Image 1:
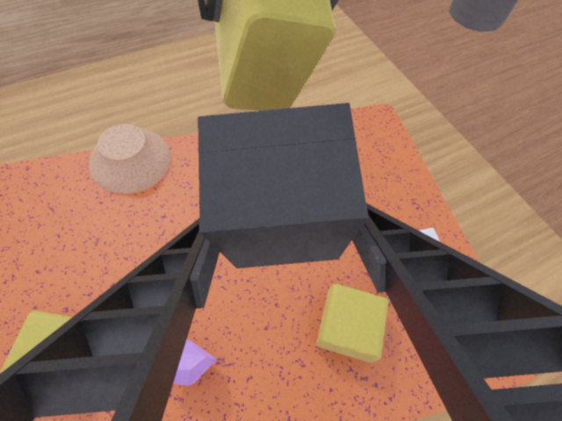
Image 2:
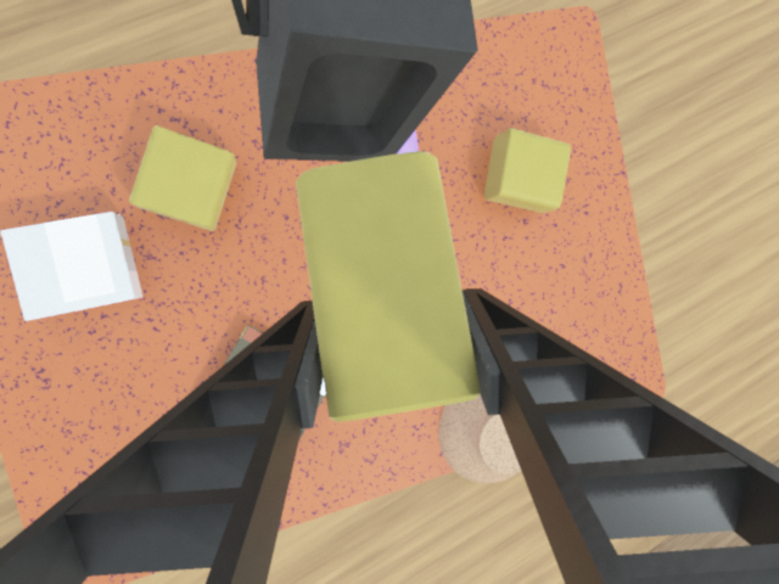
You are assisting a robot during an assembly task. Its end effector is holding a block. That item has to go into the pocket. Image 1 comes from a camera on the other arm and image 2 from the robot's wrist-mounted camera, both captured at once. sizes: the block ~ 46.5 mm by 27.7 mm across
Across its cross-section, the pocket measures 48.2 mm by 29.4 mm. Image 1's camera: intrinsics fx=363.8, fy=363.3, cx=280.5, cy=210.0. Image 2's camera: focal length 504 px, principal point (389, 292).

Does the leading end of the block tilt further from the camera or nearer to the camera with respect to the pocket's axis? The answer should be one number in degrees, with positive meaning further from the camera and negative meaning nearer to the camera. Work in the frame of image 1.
1
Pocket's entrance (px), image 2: (353, 114)
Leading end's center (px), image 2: (371, 198)
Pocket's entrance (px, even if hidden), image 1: (277, 157)
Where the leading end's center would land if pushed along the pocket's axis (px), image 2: (360, 93)
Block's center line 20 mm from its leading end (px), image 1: (266, 25)
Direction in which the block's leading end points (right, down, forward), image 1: [0.13, 0.95, -0.28]
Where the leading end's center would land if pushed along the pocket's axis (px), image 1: (279, 143)
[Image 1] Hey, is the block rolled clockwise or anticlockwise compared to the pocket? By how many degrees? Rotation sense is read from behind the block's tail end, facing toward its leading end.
20° anticlockwise
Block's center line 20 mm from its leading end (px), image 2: (385, 284)
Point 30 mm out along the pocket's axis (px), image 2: (365, 228)
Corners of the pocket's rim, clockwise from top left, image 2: (313, 50), (446, 64), (379, 156), (283, 152)
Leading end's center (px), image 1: (273, 73)
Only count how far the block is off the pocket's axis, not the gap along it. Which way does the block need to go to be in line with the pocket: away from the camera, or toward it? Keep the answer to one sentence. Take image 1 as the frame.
It needs to go away from the camera.
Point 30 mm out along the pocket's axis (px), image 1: (271, 82)
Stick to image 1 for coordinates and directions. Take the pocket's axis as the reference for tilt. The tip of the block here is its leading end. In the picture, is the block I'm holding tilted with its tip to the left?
No
